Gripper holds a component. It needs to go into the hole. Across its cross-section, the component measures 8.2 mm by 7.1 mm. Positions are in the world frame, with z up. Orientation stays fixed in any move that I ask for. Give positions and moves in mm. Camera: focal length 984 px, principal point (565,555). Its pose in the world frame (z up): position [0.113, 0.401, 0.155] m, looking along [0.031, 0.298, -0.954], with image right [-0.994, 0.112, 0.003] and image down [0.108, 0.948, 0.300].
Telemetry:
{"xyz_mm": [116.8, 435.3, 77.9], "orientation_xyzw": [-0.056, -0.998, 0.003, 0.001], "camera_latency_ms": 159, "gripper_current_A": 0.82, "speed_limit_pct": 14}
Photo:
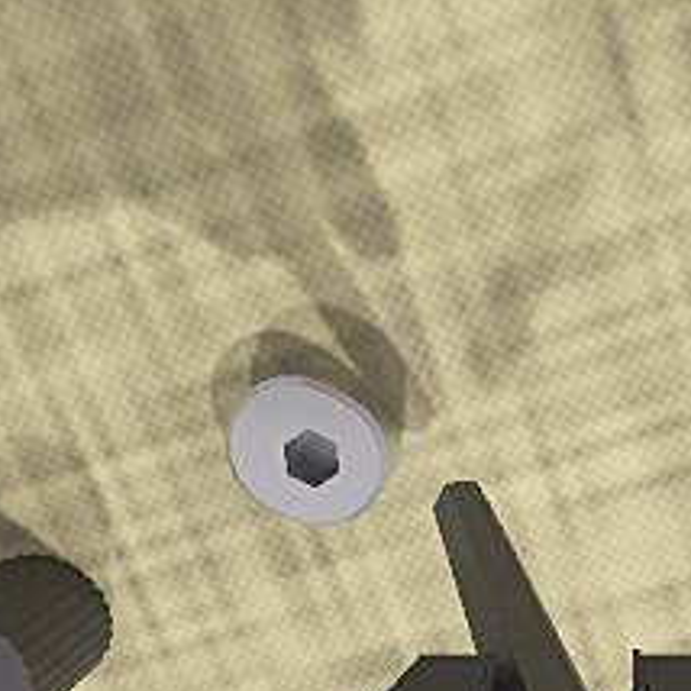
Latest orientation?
[-0.056, -0.998, 0.003, 0.001]

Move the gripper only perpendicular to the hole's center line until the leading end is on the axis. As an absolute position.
[138.7, 427.9, 77.9]
